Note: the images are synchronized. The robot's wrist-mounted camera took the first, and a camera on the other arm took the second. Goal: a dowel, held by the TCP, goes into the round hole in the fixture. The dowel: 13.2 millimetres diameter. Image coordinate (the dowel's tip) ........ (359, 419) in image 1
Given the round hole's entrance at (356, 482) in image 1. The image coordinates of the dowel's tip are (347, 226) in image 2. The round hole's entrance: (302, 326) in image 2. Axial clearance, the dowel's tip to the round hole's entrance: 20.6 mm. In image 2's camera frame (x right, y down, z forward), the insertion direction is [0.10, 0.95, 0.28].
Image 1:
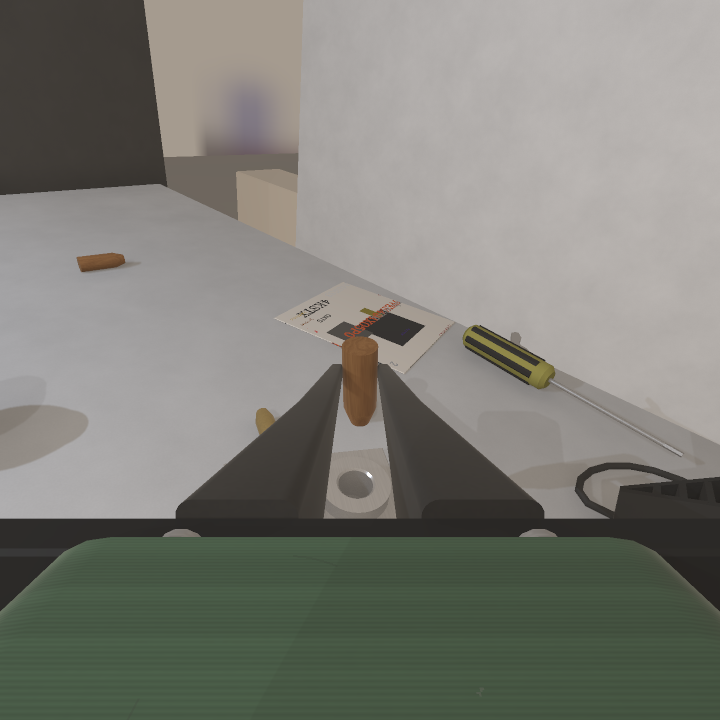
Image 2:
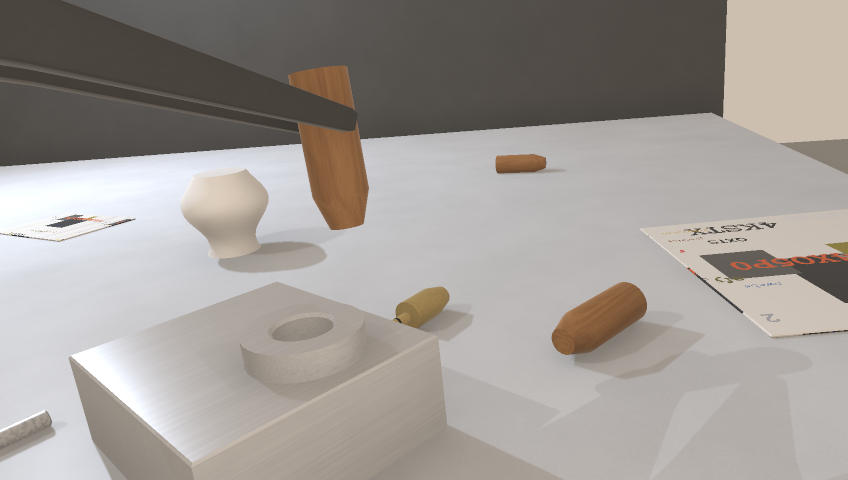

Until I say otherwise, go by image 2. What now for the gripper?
Tilt the dowel's upper end 2° to the right and 6° toward the viewer, pivoting on its tip. Move the dowel 13.6 mm to the left and 5.5 mm toward the viewer. Then guide it straight in.
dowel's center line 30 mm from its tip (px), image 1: (359, 358)
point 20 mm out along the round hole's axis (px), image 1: (361, 447)
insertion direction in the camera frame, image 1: [-0.11, 0.83, 0.55]
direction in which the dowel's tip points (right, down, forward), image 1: [0.00, 0.83, 0.56]
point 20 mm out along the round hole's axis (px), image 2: (288, 243)
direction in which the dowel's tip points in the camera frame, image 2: [0.16, 0.97, 0.19]
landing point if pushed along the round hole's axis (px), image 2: (358, 307)
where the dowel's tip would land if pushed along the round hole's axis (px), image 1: (354, 455)
